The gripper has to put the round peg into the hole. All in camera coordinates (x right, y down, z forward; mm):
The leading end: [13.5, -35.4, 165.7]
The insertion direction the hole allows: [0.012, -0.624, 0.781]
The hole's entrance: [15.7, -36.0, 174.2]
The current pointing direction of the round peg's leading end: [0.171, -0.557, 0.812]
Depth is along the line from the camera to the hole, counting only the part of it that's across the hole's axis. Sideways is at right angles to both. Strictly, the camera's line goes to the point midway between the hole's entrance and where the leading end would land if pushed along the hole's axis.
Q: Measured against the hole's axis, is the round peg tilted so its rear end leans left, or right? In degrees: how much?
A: Left, 8°
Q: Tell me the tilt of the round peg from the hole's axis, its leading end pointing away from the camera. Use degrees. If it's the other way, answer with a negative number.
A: 6
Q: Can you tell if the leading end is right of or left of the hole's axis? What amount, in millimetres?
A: Left, 1.3 mm
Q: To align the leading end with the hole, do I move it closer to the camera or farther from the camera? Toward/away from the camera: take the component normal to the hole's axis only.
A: Farther
